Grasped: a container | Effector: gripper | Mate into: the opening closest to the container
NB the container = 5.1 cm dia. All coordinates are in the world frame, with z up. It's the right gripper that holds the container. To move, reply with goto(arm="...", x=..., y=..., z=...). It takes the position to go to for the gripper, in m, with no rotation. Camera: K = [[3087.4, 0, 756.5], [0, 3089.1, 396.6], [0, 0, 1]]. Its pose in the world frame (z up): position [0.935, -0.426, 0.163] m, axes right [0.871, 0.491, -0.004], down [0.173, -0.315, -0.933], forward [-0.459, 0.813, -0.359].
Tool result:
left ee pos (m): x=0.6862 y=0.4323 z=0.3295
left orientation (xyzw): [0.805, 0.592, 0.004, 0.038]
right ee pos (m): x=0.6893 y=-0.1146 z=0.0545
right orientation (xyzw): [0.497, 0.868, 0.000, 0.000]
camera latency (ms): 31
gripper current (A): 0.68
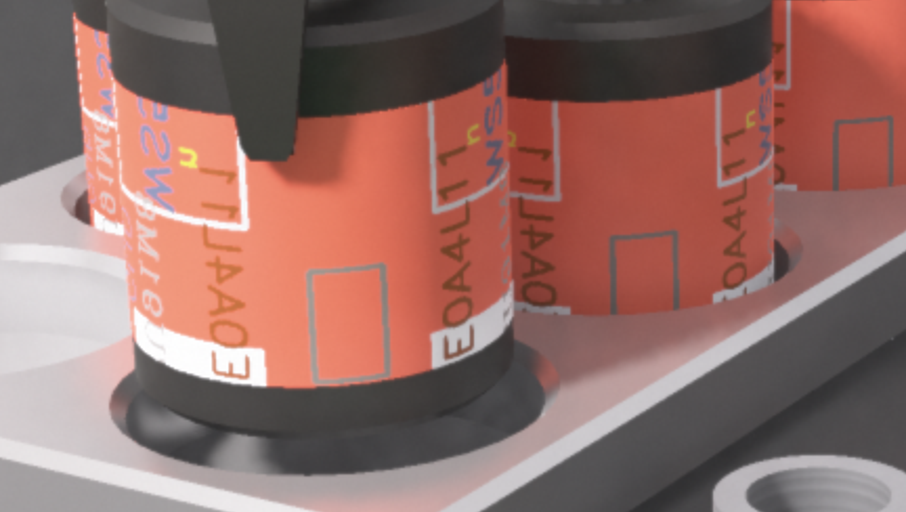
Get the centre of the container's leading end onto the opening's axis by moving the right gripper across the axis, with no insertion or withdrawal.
goto(arm="right", x=0.6935, y=-0.1181, z=0.0545)
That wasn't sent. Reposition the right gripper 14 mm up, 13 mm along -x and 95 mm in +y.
goto(arm="right", x=0.6763, y=-0.0196, z=0.0685)
